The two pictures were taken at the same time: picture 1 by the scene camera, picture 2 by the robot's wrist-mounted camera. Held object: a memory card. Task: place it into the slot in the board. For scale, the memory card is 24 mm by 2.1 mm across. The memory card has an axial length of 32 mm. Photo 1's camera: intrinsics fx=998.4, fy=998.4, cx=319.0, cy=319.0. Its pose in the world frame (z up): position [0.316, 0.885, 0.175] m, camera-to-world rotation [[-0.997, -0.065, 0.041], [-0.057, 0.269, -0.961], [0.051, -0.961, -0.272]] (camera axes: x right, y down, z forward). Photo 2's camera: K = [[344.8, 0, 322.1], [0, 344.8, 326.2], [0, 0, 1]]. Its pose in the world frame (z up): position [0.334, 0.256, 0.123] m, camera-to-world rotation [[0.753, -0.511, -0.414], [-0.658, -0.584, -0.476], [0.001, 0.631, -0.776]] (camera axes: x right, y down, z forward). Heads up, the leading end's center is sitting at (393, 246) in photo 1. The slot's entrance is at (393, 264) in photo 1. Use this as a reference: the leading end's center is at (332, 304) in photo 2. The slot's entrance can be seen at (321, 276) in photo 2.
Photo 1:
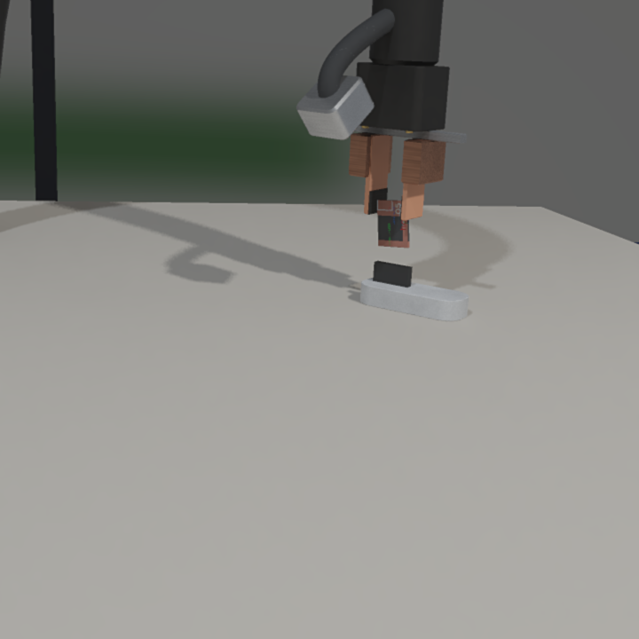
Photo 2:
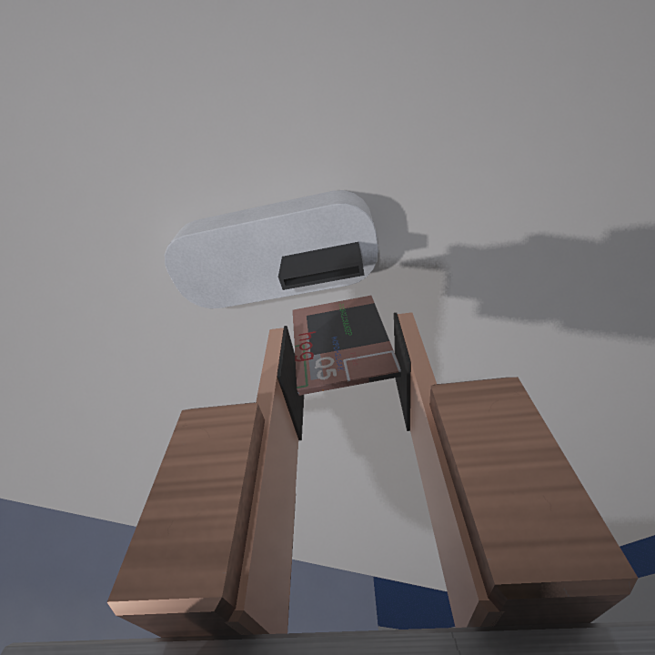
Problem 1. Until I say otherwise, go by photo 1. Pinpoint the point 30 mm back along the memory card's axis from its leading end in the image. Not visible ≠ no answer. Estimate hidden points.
(392, 203)
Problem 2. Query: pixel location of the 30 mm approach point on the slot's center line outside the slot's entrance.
(396, 221)
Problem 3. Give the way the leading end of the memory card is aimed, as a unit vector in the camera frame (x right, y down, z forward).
[0.04, 0.97, 0.22]
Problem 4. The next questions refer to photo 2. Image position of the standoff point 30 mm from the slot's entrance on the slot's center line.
(321, 337)
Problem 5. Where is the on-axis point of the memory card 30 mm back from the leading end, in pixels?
(348, 377)
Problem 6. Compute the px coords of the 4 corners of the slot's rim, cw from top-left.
(283, 279), (358, 265), (359, 272), (285, 286)
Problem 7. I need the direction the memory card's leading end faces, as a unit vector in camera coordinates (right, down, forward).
[-0.10, -0.61, 0.79]
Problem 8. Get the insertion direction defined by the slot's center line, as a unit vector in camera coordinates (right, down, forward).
[0.00, -0.63, 0.78]
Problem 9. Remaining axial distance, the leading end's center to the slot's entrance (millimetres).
11 mm
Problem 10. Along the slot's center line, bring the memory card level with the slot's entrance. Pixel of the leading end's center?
(331, 285)
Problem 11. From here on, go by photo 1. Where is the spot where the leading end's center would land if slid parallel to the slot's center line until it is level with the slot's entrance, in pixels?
(392, 262)
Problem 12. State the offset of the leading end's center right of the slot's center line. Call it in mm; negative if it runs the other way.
0
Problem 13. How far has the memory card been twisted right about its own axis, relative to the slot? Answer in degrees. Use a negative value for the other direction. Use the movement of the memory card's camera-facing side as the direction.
-3.2
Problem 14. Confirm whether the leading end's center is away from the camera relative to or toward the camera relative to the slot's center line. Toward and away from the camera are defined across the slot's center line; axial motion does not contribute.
Away
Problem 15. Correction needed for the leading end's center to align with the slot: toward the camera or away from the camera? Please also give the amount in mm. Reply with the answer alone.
Toward, 5 mm
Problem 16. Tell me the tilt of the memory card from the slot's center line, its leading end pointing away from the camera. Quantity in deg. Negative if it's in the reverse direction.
-2.7
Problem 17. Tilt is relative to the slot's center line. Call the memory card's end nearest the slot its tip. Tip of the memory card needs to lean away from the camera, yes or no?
Yes
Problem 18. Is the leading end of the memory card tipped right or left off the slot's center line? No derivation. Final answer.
Right
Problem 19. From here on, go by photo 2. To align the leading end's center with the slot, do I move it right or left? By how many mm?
Left, 3 mm
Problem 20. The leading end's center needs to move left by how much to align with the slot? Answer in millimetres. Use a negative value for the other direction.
3
